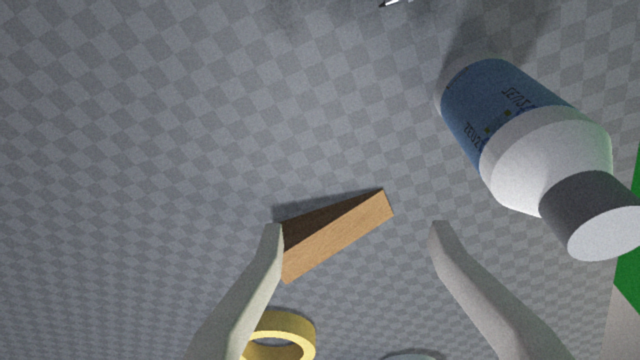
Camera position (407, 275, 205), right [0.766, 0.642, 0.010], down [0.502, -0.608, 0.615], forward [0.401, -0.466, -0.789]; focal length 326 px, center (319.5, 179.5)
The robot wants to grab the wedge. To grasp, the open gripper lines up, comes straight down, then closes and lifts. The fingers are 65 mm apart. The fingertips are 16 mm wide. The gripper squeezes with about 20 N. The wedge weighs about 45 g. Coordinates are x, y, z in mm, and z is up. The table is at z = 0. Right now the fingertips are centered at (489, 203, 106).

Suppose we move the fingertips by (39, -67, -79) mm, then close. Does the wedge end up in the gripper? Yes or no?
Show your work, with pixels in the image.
Open fingertips: (280, 226) and (364, 225)
Their height above the table: 27 mm
Way in: clear.
Between the pads: nothing. They close 1 mm to the side of it.
Answer: No

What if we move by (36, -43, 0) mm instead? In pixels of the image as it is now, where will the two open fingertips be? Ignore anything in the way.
(288, 305) and (407, 302)

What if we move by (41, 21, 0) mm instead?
(381, 249) and (521, 246)

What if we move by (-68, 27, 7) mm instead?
(152, 110) and (365, 106)

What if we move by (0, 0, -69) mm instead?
(291, 151) and (398, 149)

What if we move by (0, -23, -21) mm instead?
(260, 228) and (383, 226)

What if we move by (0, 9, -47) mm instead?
(298, 163) and (418, 160)

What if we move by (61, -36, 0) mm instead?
(332, 315) and (446, 313)
